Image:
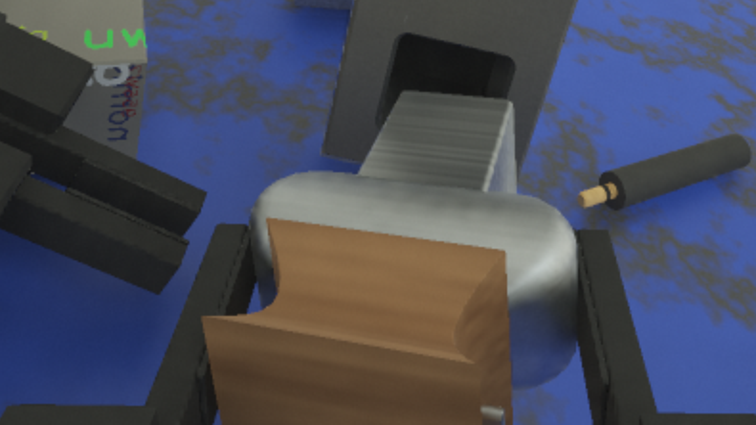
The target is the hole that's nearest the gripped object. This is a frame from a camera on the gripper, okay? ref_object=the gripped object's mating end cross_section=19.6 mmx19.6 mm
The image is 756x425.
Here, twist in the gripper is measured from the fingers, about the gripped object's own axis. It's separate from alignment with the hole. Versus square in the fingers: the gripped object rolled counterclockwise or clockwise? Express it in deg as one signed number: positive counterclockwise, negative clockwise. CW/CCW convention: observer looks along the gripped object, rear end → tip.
+4.6
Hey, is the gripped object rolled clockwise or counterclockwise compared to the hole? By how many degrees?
Counterclockwise, 16.9°
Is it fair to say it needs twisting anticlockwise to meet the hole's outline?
No
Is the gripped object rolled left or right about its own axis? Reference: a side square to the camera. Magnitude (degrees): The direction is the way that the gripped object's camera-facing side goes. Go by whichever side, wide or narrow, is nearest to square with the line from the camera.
Left, 20.2°
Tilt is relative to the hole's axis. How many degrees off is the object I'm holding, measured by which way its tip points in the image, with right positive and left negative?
10.9°
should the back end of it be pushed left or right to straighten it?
right
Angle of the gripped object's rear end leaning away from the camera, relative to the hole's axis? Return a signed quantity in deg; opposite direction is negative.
-1.9
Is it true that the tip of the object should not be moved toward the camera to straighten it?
No
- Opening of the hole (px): (443, 95)
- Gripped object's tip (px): (459, 141)
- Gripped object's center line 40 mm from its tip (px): (386, 338)
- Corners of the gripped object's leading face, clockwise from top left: (404, 90), (511, 99), (514, 193), (412, 181)
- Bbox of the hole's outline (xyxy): [377, 34, 513, 152]
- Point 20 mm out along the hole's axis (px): (436, 169)
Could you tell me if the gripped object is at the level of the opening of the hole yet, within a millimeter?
No
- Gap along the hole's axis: 13 mm
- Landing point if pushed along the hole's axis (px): (462, 94)
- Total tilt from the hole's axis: 11.0°
